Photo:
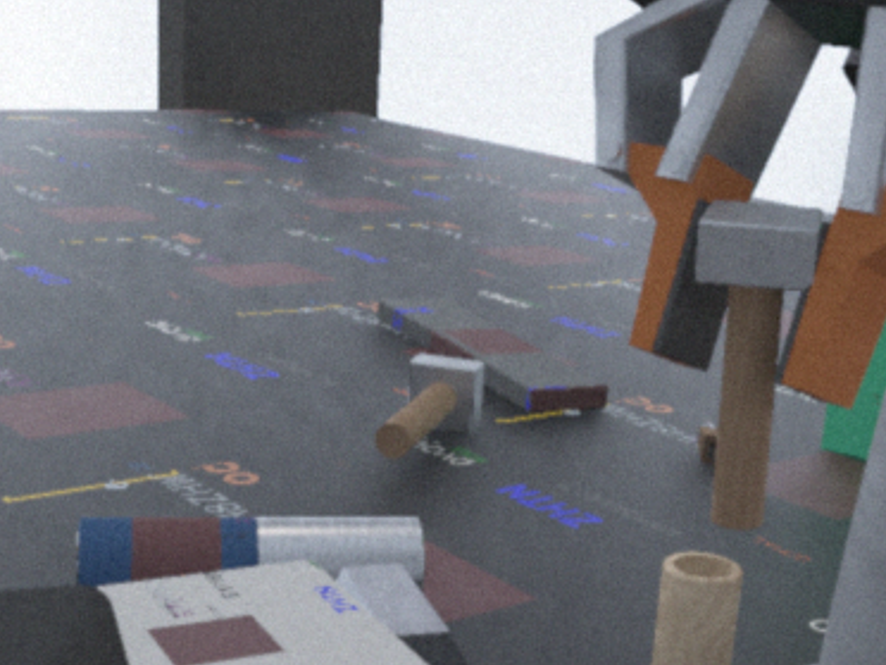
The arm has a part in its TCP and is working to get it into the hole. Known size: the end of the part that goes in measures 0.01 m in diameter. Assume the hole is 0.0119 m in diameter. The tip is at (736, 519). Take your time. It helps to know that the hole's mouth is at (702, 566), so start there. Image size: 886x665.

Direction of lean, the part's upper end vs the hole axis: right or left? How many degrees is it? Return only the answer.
2 deg left

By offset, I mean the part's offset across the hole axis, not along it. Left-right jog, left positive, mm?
5.4 mm

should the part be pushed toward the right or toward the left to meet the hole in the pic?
toward the left

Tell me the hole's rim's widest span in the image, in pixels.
61

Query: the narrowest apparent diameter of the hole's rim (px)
22

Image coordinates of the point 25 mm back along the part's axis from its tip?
(747, 396)

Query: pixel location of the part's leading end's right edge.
(763, 522)

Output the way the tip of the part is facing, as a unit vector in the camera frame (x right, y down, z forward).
[-0.03, 0.93, 0.36]

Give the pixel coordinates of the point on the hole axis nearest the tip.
(709, 516)

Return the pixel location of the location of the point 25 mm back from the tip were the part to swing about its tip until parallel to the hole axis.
(752, 394)
